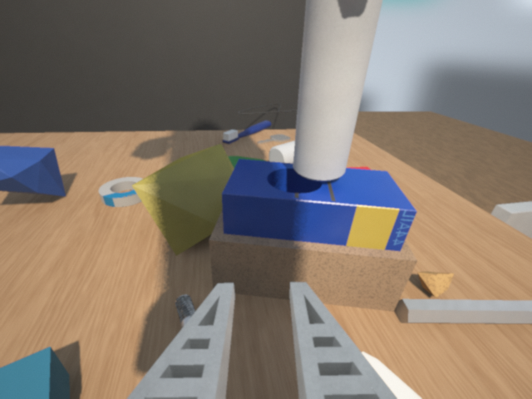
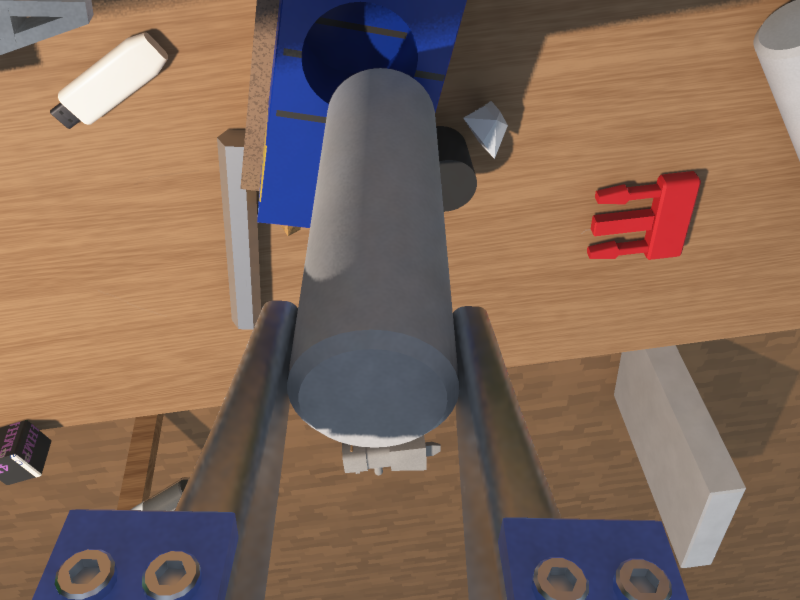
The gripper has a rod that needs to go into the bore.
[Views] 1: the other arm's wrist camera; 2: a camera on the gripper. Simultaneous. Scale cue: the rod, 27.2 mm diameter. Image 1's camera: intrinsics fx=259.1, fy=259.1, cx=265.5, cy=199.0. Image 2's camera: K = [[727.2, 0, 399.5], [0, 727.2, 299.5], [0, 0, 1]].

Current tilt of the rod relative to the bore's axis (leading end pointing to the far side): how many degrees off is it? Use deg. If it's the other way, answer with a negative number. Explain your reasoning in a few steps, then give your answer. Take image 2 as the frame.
If it were straight, the rod would be seen about 30° from end-on
It's seen about 27° from end-on
Its rear end leans 30 - 27 = 3° to the near side, so its leading end points to the far side
So: +3
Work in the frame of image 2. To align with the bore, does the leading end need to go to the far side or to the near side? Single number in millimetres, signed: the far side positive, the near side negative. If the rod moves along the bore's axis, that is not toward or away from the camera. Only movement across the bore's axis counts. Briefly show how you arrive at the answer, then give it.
Image 2: leading end at [381, 116], bore at [360, 60]
Image 1: leading end at [318, 169], bore at [294, 179]
Let g be the gap along the axis, d the offset away from image 2's camera, and s the offset to the right in image 2
s ≈ 3.4 mm
In image 2 it looks 14.0 mm out along the axis: 0.44 g + 0.9 d - 0.02 s = 14.0
In image 1 it looks 6.6 mm out along the axis: 0.9 g + 0.16 d + 0.41 s = 6.6
Solving: g = 3.3 mm, d = 14.0 mm
So: -14.0
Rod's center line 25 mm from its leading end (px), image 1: [325, 123]
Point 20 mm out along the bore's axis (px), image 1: [298, 142]
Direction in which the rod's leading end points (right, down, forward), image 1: [-0.01, 0.81, 0.59]
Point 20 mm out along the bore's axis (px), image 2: [365, 101]
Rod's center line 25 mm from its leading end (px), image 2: [379, 167]
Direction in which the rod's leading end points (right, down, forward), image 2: [-0.01, -0.66, 0.75]
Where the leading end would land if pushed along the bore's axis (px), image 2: [380, 109]
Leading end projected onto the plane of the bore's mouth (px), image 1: [317, 175]
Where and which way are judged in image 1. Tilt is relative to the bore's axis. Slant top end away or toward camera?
away
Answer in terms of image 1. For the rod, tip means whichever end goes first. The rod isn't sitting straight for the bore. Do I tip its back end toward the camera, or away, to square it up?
Away
